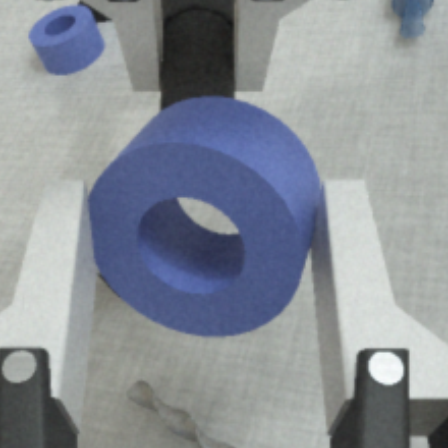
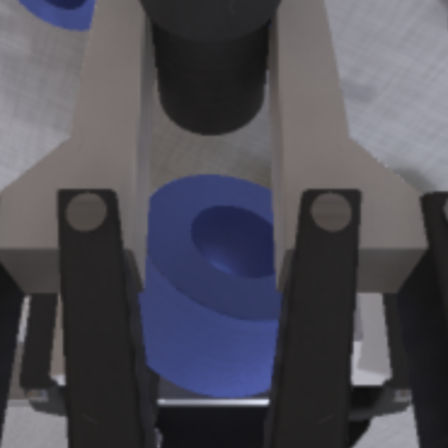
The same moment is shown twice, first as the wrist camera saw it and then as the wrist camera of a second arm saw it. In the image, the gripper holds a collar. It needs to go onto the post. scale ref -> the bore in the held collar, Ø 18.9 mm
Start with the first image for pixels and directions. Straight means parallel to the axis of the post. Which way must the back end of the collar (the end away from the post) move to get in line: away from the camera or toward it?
Away from the camera
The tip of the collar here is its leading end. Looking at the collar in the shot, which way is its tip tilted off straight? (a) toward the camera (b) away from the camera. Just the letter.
b
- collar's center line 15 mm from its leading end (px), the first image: (199, 231)
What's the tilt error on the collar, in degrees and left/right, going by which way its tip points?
16° right
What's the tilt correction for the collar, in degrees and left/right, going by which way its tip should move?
16° left
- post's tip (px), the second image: (211, 89)
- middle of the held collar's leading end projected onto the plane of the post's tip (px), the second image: (243, 152)
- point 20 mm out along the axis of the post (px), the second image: (212, 152)
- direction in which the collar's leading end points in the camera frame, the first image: [0.28, -0.51, 0.81]
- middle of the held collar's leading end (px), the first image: (221, 191)
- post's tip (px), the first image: (197, 112)
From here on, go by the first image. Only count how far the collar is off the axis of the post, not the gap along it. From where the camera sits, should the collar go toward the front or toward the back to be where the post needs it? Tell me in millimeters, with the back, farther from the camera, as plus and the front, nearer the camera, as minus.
+12 mm
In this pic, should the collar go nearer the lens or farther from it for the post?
Farther
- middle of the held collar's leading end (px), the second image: (239, 240)
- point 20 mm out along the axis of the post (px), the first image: (196, 179)
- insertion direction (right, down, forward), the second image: [0.00, -0.60, -0.80]
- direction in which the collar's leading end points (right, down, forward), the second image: [0.28, -0.83, -0.47]
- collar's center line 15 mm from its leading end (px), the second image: (216, 295)
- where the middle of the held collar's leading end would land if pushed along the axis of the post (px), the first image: (220, 73)
